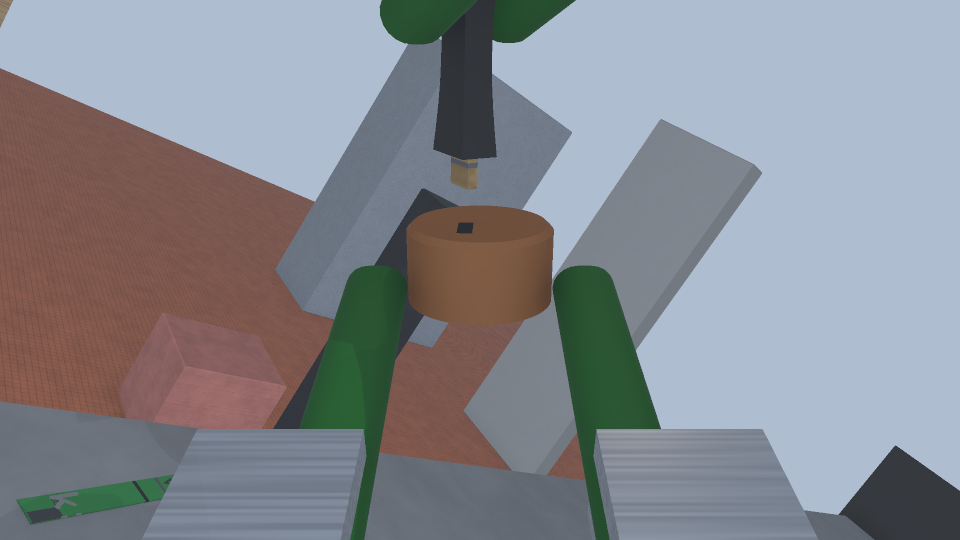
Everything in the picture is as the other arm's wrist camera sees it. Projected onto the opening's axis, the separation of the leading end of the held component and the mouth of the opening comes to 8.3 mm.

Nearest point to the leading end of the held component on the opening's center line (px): (465, 186)

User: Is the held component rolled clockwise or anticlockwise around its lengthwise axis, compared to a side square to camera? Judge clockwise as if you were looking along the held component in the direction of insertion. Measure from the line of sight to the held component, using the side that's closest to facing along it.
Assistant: Anticlockwise

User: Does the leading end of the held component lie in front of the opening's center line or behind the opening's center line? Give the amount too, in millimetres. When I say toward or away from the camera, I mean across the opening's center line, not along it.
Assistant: Behind, 0.4 mm

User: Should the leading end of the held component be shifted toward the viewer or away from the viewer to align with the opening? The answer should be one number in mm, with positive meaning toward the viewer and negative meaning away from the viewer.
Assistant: 0.4
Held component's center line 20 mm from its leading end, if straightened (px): (463, 78)
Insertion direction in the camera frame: [0.00, 0.94, 0.34]
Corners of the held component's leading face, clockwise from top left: (450, 182), (459, 181), (477, 189), (467, 190)
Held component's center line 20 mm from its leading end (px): (465, 78)
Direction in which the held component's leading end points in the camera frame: [-0.03, 0.94, 0.34]
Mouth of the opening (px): (465, 227)
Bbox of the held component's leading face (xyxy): [450, 181, 477, 190]
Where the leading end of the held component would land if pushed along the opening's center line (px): (463, 227)
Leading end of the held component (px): (463, 185)
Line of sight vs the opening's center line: 74°

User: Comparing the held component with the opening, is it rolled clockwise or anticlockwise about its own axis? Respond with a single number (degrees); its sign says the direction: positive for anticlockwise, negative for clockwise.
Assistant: 32

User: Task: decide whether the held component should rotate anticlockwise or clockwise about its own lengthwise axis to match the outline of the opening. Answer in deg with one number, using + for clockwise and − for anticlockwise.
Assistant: 32
